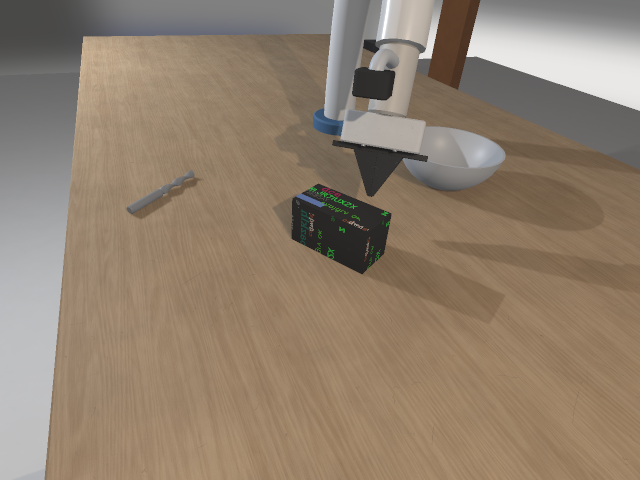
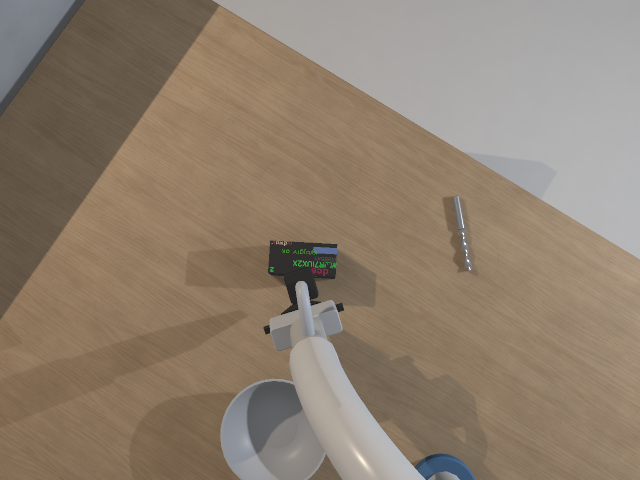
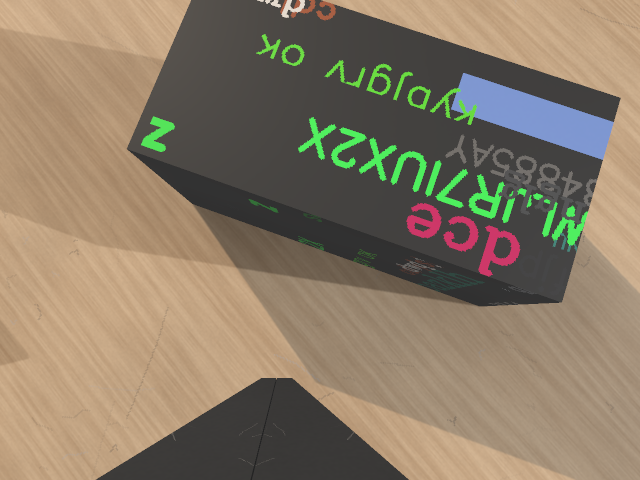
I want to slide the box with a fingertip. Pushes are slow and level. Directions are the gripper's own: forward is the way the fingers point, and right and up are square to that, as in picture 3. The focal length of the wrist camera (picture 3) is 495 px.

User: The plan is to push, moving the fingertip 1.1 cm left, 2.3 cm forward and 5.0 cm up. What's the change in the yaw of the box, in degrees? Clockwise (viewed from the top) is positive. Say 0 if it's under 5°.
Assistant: 18

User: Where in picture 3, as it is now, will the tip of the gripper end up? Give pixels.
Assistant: [232, 153]

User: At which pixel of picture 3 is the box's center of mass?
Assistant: [364, 161]

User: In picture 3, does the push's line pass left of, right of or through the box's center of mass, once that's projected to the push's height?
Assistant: Left of it

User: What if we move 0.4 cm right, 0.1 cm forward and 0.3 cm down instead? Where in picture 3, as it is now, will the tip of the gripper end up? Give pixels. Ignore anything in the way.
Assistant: [296, 404]

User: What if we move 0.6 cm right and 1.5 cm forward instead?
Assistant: [307, 361]

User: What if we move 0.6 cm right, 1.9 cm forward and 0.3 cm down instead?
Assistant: [309, 365]

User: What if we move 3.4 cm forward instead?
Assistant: [288, 327]
